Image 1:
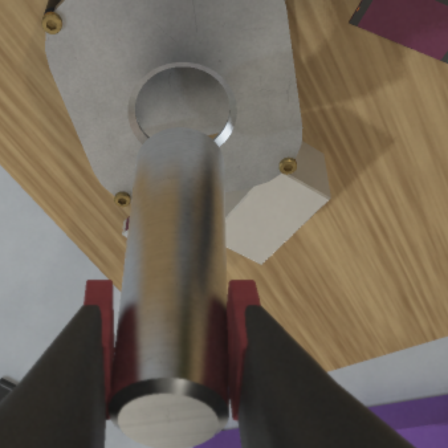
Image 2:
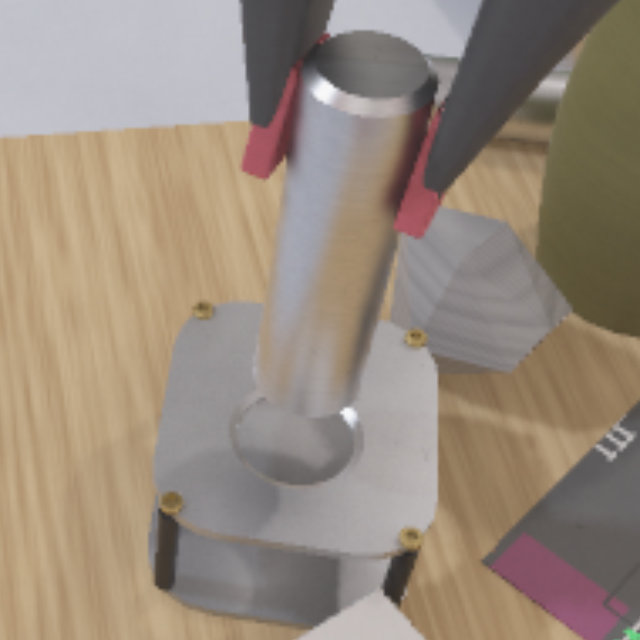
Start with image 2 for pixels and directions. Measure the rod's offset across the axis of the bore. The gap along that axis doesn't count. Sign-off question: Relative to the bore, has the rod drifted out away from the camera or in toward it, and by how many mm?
In toward the camera, 1.2 mm

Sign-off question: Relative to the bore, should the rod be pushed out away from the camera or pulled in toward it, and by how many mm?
Out away from the camera, 1.2 mm

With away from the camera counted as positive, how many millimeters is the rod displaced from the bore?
-1.2 mm
